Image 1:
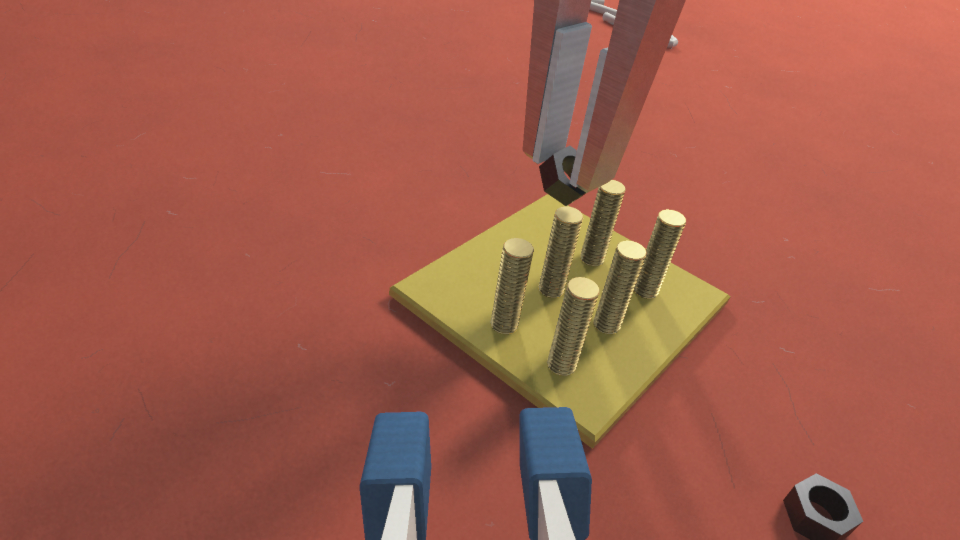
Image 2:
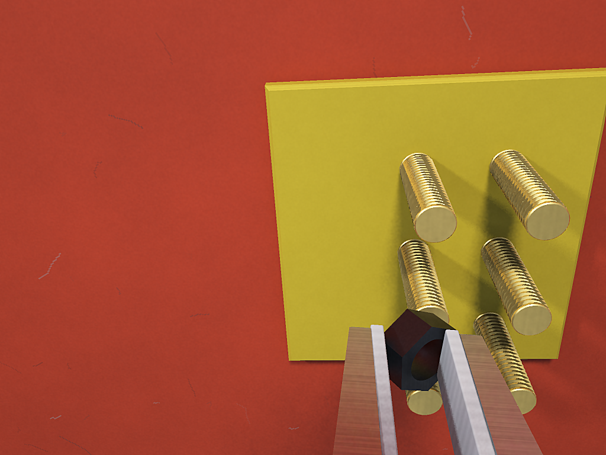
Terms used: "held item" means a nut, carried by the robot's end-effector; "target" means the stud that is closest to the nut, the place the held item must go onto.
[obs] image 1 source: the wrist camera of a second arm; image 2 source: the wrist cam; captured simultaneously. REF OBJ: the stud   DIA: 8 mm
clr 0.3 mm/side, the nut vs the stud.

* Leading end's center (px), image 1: (559, 182)
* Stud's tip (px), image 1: (569, 214)
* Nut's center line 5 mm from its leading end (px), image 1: (571, 173)
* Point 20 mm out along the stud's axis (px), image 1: (585, 149)
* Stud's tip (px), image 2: (430, 321)
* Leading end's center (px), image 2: (405, 340)
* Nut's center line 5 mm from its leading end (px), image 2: (423, 354)
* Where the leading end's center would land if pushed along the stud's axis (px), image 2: (401, 317)
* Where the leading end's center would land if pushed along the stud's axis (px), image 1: (555, 203)
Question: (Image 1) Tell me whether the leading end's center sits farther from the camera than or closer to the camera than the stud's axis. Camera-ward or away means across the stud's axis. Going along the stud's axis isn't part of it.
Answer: Farther
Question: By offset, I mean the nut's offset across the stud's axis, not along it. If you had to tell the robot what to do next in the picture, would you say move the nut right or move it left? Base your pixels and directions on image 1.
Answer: I'd say move it right.
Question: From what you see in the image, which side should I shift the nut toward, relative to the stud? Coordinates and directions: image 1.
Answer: The right
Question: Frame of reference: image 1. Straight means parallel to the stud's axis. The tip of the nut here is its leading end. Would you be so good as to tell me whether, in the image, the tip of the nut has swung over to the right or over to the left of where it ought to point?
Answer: It has swung 29° over to the left.
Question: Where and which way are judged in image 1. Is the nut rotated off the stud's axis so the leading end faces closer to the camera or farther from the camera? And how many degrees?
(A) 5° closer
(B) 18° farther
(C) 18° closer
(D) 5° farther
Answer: B
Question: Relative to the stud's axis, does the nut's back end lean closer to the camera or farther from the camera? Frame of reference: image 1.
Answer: Closer
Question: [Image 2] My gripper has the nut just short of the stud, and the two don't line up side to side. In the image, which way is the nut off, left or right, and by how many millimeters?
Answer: Left, 5 mm
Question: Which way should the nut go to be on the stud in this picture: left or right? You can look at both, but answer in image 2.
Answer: right
